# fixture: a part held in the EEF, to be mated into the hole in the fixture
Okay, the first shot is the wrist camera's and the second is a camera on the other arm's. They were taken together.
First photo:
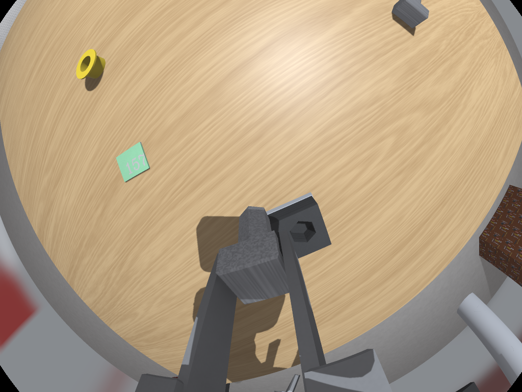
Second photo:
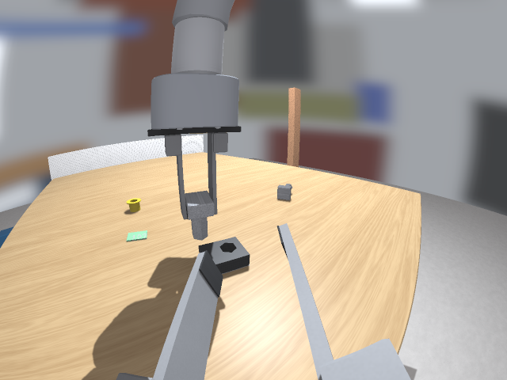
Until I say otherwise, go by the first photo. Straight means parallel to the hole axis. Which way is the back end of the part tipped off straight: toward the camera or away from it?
The back end is tipped away from the camera.
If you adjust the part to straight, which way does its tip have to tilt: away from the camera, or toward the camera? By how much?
Away from the camera, 8.0 degrees
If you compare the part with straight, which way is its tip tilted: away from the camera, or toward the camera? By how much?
Toward the camera, 8.0 degrees
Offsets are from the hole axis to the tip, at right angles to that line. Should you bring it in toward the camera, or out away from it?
Out away from it
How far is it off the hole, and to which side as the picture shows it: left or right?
30 mm to the left
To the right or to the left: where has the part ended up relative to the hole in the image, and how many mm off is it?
To the left, 30 mm
